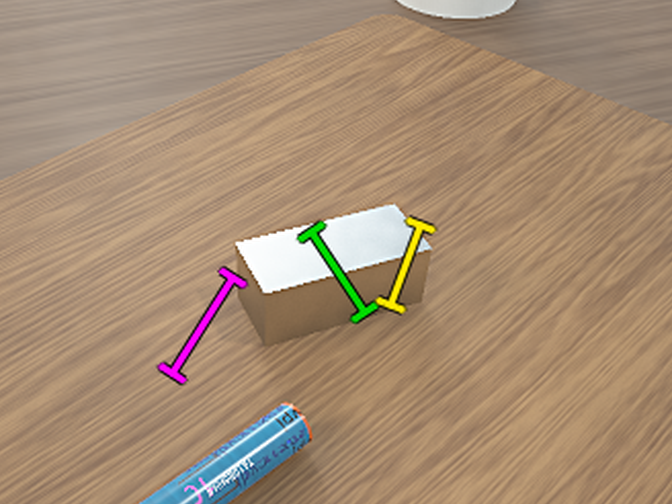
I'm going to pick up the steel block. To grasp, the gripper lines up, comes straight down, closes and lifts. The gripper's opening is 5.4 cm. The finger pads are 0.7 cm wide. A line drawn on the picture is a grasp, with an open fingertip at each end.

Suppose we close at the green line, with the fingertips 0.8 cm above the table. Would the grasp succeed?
Yes
